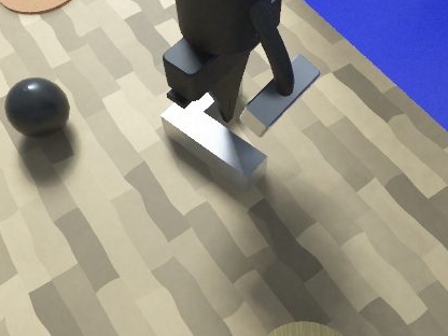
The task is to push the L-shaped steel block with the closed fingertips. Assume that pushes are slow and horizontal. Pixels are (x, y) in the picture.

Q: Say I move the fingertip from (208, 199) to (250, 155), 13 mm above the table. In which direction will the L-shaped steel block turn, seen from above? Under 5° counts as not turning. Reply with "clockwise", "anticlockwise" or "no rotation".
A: anticlockwise
